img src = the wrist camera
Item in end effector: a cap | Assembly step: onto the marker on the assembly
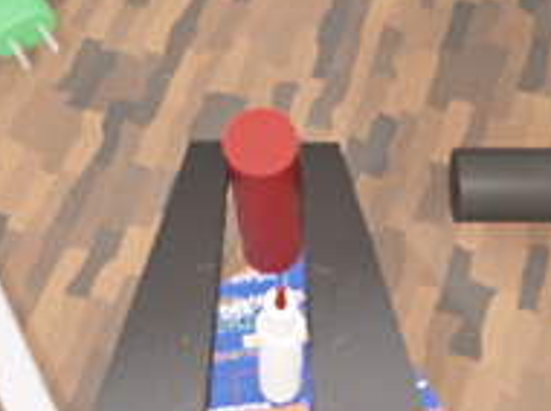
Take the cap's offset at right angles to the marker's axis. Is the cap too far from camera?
No
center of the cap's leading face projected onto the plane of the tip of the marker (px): (272, 301)
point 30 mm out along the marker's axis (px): (281, 232)
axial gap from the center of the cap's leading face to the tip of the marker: 29.4 mm

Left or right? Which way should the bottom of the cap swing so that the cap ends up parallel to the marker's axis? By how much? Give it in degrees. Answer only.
left, 2°
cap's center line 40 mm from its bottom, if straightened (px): (271, 149)
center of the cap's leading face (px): (272, 246)

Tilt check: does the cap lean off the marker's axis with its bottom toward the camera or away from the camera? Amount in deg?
away, 4°

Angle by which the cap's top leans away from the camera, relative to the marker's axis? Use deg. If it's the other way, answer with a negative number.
-4
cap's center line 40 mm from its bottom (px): (263, 163)
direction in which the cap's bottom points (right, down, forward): [0.04, 0.53, 0.85]
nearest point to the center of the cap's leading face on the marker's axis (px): (281, 234)
